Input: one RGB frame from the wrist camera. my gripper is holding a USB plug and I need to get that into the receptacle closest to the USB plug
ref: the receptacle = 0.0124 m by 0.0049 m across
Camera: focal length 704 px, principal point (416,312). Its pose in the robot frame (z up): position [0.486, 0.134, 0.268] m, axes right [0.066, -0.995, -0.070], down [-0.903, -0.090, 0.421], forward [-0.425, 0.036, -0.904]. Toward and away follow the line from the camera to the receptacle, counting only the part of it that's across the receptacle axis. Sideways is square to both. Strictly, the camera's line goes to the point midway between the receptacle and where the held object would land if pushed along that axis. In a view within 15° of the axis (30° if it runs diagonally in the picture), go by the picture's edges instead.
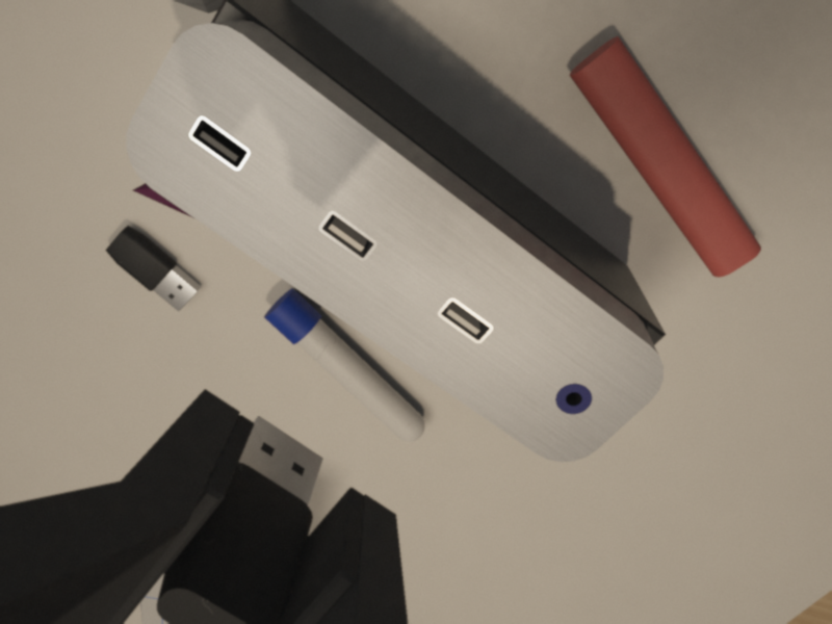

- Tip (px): (283,445)
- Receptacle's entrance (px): (347,236)
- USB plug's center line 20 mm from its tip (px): (245,539)
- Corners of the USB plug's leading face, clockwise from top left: (258,414), (324,457), (308,475), (243,433)
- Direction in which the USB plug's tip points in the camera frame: [0.07, -0.42, 0.90]
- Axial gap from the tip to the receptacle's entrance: 73 mm
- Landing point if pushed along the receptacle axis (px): (355,269)

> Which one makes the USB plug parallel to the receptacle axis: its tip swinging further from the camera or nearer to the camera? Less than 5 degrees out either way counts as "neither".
neither

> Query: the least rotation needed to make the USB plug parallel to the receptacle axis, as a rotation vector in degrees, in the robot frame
[0, 0, 0]

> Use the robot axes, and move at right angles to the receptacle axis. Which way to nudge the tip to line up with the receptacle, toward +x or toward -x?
+x

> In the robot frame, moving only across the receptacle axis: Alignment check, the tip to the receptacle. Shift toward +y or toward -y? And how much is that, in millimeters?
+y, 2 mm

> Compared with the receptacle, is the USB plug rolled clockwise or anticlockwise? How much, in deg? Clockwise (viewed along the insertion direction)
Clockwise, 1 degree

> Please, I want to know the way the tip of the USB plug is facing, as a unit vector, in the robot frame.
[0.00, 0.00, -1.00]

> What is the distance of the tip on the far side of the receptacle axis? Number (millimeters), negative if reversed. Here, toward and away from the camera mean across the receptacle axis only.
7

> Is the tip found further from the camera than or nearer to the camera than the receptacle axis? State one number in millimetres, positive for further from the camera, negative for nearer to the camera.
7

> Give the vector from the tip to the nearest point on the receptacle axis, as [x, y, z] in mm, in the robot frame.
[8.4, 2.0, 0.0]
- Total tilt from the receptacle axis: 0 degrees
